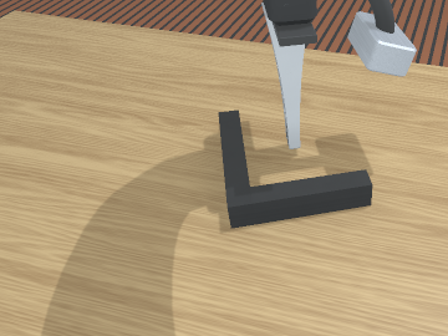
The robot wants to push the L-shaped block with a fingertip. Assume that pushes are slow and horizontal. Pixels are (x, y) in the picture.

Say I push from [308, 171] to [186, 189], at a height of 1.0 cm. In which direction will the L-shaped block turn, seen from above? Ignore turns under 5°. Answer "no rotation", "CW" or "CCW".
no rotation
